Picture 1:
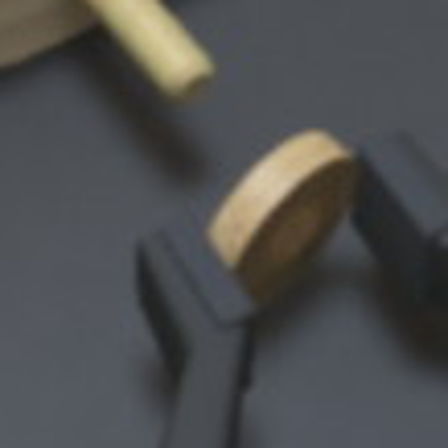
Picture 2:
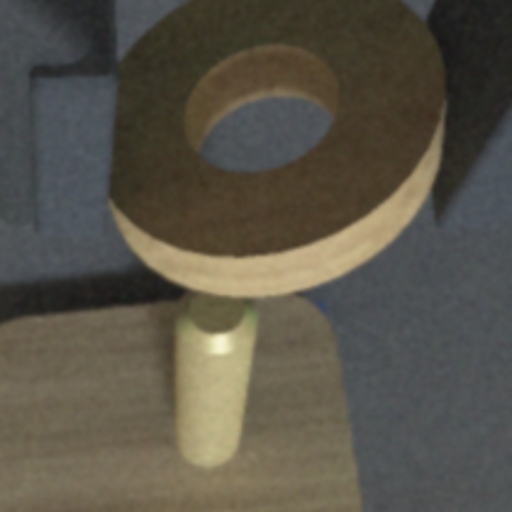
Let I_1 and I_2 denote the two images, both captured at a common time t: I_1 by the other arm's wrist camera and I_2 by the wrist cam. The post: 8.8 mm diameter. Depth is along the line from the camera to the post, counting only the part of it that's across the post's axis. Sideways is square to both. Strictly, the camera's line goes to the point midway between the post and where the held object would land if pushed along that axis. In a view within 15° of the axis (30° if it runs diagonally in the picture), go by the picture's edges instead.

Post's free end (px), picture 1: x=195, y=87
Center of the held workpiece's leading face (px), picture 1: x=265, y=209
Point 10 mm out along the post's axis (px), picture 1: x=232, y=130
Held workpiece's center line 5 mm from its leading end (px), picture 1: x=289, y=230
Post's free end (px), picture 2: x=217, y=310
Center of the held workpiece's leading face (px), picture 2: x=268, y=155
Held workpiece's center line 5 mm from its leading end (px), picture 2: x=261, y=115
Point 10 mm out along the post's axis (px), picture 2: x=220, y=260
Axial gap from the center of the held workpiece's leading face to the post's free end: 23.9 mm
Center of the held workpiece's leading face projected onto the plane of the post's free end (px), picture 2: x=249, y=295
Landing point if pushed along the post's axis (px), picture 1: x=176, y=103
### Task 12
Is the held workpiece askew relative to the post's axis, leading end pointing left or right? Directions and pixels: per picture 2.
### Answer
Right
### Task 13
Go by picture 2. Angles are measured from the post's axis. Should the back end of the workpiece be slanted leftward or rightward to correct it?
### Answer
It should be slanted rightward.
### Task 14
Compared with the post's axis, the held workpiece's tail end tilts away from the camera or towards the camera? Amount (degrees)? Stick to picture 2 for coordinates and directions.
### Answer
Away, 1.6°
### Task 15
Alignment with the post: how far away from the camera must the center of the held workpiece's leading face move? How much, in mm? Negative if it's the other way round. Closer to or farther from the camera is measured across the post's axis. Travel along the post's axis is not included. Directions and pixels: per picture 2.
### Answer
-2.0
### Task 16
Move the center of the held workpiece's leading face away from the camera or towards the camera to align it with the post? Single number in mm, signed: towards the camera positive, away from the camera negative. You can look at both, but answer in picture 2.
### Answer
2.0
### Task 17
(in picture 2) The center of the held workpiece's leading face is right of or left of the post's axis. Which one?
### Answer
Right
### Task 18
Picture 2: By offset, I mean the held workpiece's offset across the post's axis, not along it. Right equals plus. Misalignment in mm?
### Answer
3.3 mm
